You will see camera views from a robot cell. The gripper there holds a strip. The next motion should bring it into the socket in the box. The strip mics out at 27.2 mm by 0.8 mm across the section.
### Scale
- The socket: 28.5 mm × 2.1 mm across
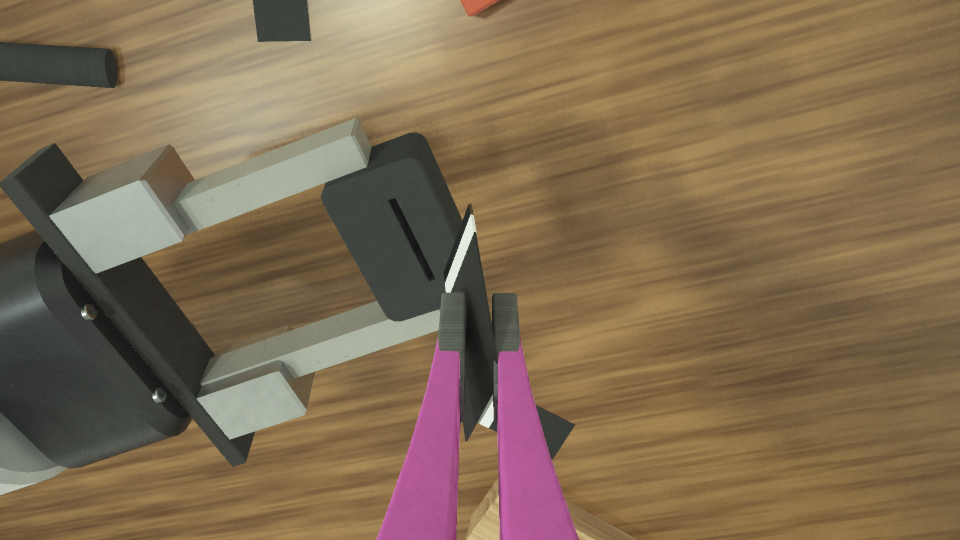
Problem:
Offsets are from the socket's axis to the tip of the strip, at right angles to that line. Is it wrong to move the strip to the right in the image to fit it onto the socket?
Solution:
Yes
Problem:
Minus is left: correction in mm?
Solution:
-12 mm
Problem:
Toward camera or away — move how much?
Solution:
7 mm away from the camera.
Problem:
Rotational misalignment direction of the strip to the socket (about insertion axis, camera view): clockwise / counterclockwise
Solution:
clockwise
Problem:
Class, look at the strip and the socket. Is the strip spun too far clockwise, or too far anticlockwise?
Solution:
clockwise
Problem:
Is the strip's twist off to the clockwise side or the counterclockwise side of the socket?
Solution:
clockwise
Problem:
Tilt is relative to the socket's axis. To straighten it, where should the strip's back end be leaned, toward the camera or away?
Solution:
It should be leaned toward the camera.
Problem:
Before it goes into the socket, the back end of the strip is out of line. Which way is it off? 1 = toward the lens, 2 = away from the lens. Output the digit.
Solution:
2
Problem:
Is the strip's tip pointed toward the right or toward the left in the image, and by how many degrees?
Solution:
Toward the left, 7.8°
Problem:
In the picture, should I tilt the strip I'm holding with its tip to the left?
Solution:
No
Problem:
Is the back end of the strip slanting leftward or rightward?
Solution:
It slants rightward.
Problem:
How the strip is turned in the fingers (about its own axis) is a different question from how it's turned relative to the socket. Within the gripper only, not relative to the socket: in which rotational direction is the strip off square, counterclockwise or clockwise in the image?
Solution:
Clockwise
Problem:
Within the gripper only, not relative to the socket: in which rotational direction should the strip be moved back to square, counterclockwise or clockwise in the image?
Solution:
Counterclockwise
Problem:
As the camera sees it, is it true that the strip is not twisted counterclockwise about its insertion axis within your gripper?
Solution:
Yes
